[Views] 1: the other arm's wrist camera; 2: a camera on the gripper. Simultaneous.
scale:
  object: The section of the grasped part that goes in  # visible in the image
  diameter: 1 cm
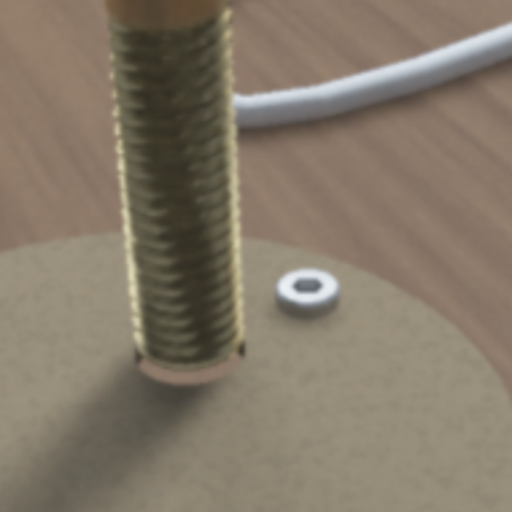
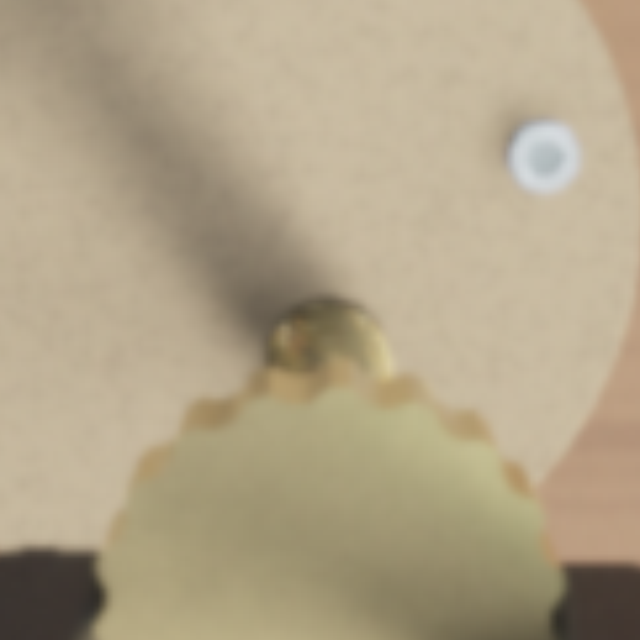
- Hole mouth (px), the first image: [189, 350]
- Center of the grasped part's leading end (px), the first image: [189, 341]
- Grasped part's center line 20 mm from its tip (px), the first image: [176, 150]
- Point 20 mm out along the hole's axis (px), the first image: [177, 160]
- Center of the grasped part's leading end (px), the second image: [327, 360]
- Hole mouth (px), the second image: [328, 357]
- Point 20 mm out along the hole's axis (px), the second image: [328, 414]
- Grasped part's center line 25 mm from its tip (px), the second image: [328, 434]
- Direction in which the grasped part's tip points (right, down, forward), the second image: [0.00, 0.04, 1.00]
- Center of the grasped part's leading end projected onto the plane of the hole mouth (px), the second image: [327, 357]
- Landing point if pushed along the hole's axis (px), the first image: [189, 350]

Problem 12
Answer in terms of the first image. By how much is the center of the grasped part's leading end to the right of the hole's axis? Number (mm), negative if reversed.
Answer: 0

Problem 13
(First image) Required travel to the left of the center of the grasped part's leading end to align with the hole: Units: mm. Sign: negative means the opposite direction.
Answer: 0
